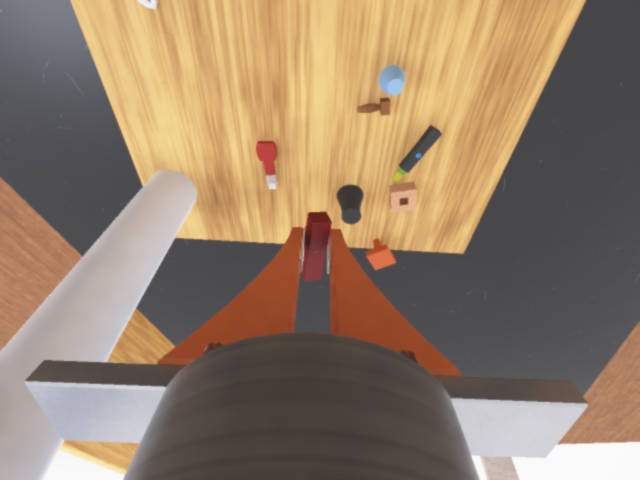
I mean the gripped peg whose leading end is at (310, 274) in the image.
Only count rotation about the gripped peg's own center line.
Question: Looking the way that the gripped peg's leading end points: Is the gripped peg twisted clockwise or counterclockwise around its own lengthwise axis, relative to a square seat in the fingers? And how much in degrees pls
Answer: 18° counterclockwise
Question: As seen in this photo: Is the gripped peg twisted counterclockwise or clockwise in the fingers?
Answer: Counterclockwise
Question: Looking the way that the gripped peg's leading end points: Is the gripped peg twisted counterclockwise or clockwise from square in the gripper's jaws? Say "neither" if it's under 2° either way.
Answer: Counterclockwise
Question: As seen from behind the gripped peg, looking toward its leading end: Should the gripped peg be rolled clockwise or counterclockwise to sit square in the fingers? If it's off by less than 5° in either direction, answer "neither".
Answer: Clockwise
